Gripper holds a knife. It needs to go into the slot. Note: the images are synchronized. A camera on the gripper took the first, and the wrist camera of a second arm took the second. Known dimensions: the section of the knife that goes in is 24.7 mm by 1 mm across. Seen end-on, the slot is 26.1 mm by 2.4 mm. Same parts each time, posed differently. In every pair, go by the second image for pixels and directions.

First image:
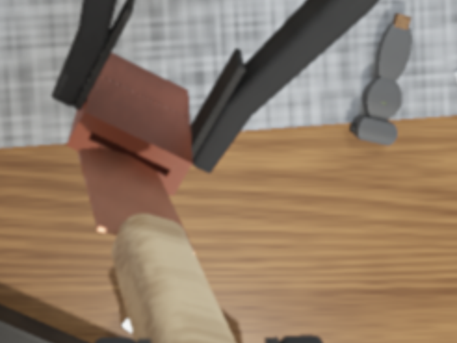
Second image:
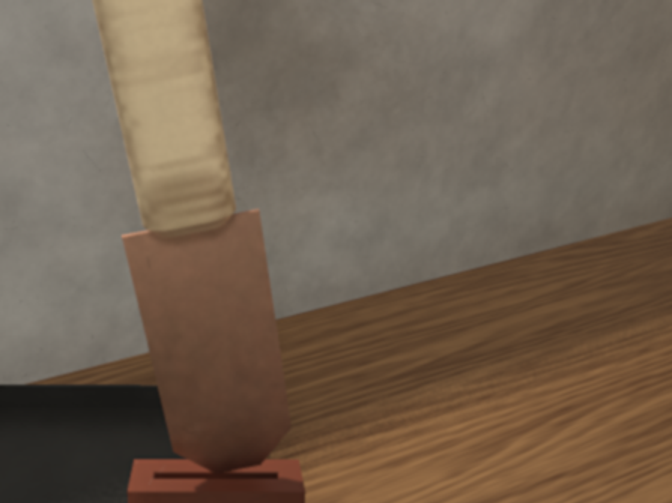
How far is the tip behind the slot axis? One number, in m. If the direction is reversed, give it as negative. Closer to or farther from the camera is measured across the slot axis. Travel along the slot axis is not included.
0.0009
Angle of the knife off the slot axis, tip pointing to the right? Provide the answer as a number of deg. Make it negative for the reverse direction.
9

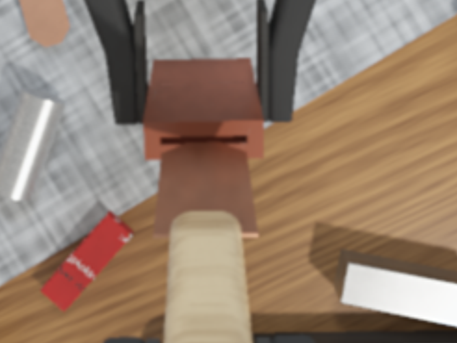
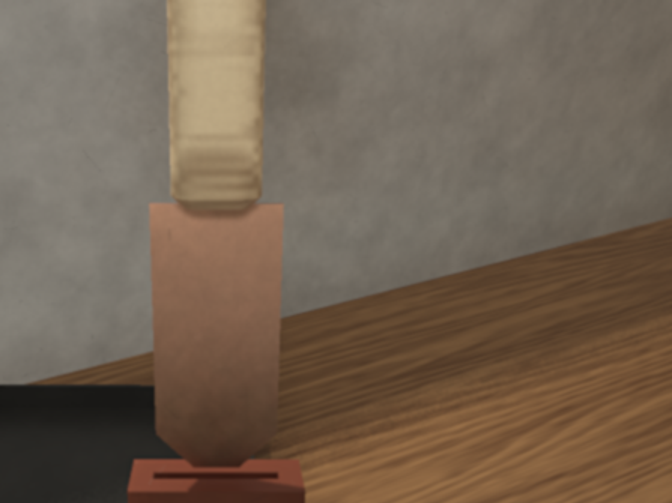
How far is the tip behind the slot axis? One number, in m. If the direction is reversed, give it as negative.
0.0000
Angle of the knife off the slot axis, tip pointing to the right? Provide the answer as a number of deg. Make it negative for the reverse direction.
0

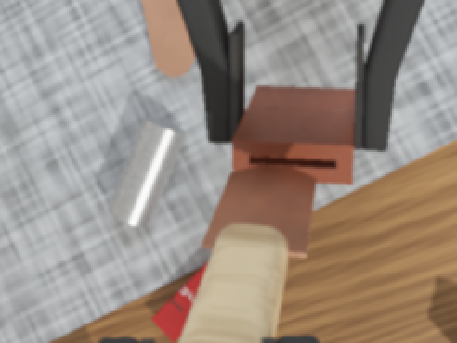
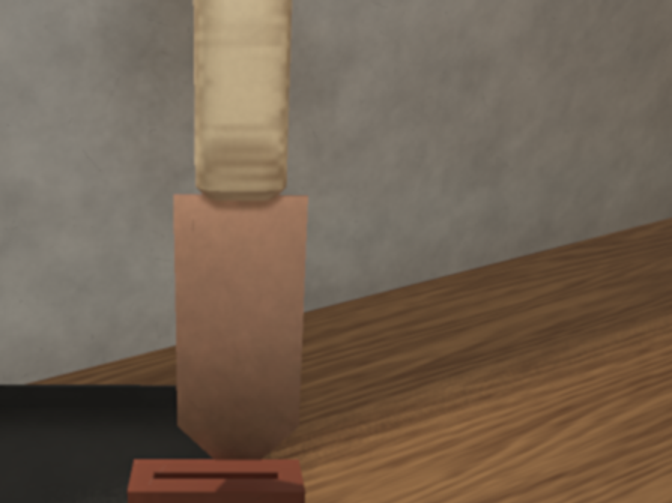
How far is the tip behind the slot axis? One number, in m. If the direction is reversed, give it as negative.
0.0004
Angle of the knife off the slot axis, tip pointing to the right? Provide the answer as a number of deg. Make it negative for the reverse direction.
0

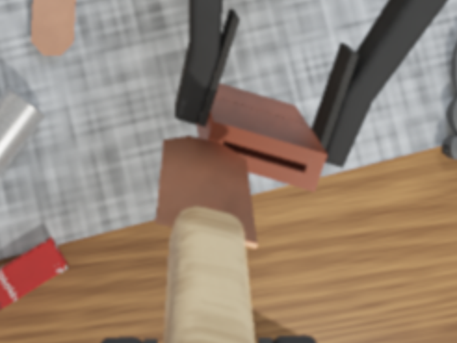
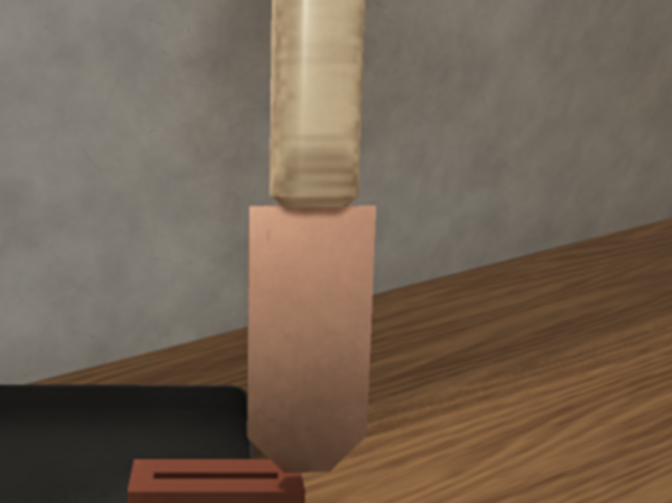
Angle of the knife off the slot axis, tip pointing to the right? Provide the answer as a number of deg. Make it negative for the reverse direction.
1
